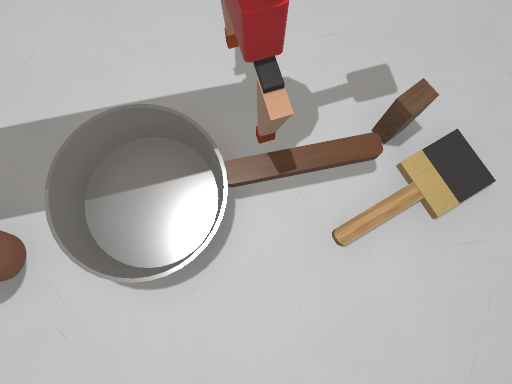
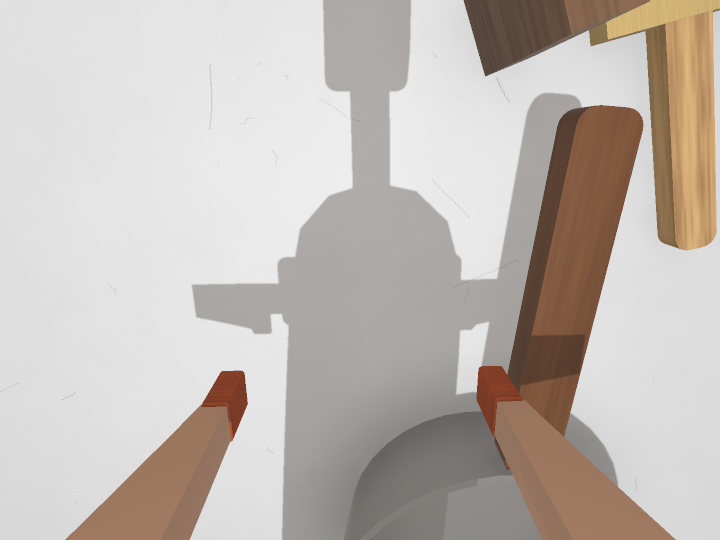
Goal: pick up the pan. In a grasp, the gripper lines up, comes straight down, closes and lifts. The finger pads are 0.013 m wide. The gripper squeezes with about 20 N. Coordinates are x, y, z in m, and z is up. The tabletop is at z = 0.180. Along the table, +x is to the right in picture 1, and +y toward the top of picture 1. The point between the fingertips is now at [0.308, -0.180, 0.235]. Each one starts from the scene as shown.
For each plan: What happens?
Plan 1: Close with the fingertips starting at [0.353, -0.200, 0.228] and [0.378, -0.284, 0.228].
It swings in the fingers, since they grip too far from its center of mass.
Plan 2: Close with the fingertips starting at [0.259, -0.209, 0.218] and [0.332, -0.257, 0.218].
A finger hits the pan on the way in.
